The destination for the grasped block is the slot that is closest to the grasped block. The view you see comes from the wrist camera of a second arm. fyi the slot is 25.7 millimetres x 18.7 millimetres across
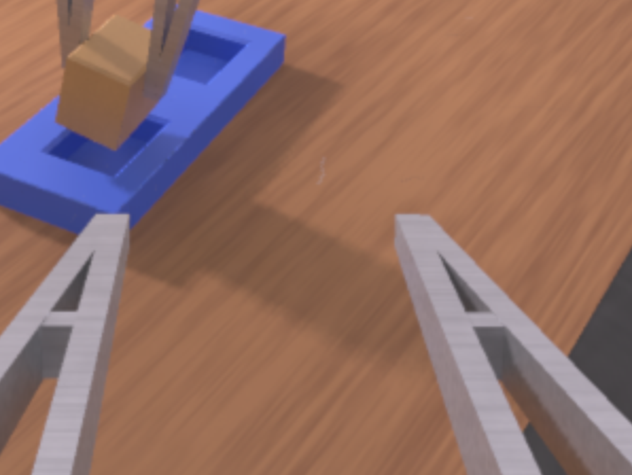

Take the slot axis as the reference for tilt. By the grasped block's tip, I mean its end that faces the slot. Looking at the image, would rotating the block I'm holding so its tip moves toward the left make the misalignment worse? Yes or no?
Yes
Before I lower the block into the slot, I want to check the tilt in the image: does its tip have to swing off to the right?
Yes
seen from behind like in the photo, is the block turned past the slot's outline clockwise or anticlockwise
anticlockwise
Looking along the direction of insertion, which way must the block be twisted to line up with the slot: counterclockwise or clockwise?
clockwise
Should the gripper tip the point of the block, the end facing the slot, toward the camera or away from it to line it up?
Toward the camera
